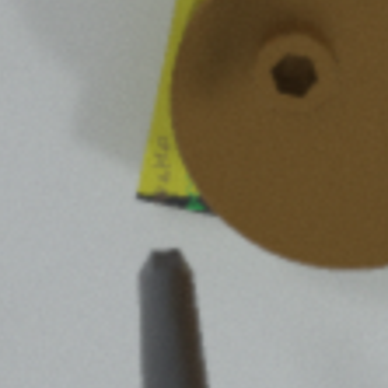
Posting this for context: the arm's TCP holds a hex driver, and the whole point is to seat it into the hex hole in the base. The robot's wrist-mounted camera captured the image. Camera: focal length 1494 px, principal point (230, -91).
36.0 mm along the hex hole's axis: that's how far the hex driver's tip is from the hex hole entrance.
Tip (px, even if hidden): (165, 271)
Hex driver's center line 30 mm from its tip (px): (171, 348)
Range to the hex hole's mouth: 25.4 cm
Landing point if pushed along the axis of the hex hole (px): (185, 179)
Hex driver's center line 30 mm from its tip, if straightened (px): (144, 374)

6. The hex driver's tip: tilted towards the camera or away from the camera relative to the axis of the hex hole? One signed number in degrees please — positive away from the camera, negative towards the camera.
8

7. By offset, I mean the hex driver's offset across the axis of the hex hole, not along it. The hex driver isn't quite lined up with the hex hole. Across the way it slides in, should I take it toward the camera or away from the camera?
toward

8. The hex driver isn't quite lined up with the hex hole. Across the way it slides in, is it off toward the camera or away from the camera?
away

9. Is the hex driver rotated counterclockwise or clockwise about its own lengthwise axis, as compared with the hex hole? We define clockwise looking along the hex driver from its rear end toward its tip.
Counterclockwise

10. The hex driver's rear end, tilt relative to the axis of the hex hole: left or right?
Right

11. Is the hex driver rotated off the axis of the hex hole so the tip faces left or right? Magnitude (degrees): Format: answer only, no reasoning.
Left, 6°
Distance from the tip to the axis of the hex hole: 26.6 mm
